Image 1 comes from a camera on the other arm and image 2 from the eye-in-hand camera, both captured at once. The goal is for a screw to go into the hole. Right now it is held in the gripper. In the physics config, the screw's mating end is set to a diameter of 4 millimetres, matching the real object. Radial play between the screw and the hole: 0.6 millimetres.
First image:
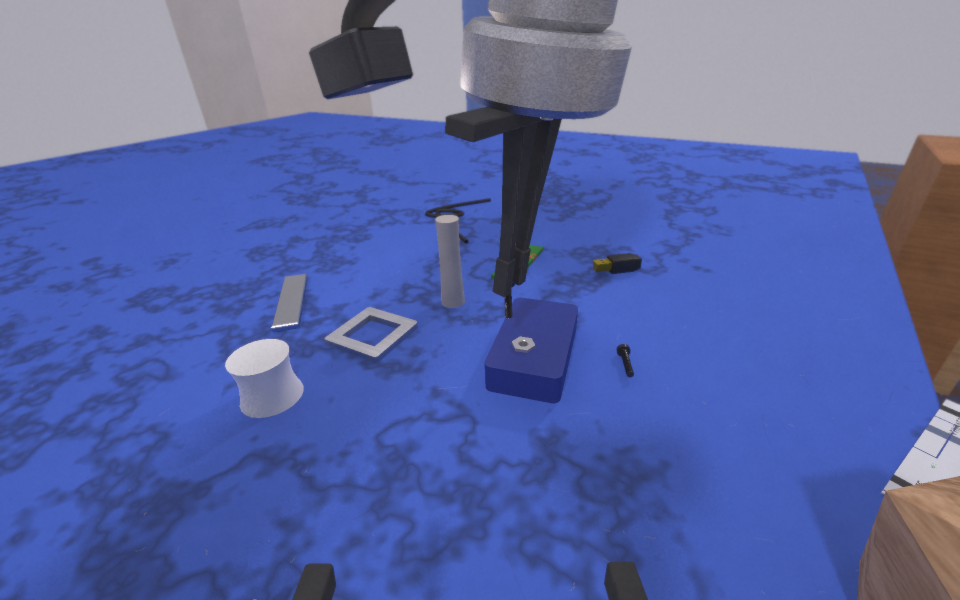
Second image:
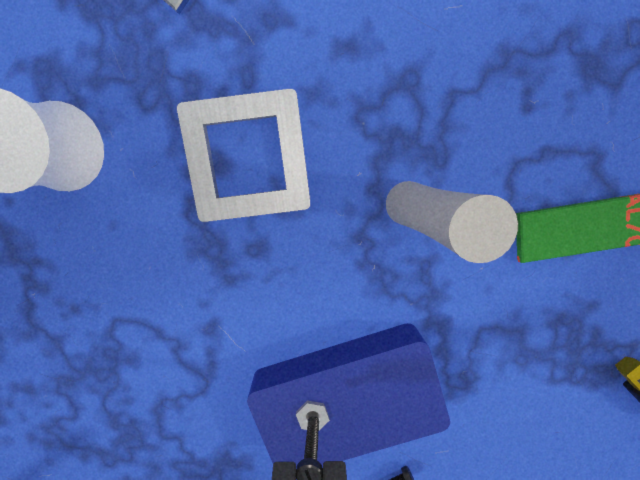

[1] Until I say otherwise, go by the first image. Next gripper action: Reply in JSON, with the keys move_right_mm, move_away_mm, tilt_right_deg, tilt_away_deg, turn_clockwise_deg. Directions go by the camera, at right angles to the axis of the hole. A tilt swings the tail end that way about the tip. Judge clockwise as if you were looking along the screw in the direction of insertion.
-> {"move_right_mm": 8.0, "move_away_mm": -5.2, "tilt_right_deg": 2, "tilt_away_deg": 3, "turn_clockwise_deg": 0}
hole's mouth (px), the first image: (523, 343)
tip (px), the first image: (508, 316)
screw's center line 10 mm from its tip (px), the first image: (508, 301)
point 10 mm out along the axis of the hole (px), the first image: (523, 327)
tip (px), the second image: (313, 420)
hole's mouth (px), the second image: (312, 417)
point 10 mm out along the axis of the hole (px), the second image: (312, 436)
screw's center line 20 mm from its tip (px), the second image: (309, 468)
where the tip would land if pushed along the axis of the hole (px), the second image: (313, 395)
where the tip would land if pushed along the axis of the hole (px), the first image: (508, 337)

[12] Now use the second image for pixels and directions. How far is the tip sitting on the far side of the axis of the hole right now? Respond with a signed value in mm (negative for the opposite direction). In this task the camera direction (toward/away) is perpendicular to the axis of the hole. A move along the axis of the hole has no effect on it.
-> -9.5

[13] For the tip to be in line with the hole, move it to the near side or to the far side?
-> far side
